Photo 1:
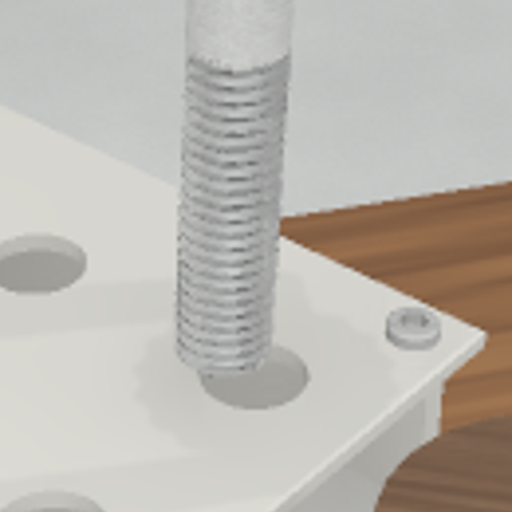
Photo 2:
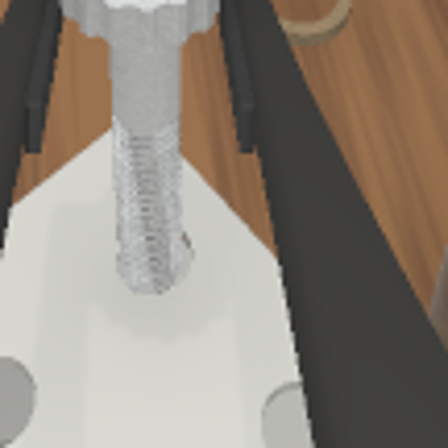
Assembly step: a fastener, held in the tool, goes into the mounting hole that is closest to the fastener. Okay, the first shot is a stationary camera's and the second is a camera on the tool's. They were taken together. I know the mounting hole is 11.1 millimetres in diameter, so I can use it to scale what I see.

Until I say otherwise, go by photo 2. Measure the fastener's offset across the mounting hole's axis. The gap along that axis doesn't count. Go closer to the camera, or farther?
Farther.
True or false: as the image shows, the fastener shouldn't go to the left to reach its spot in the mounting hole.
True
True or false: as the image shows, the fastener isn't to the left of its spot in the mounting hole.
False
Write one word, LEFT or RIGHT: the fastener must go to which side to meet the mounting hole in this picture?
RIGHT
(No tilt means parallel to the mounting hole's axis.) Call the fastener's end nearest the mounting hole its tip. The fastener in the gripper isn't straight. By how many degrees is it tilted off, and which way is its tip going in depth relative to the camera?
2°, tip toward the camera
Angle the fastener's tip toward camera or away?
away
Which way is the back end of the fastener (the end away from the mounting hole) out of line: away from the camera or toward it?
Away from the camera
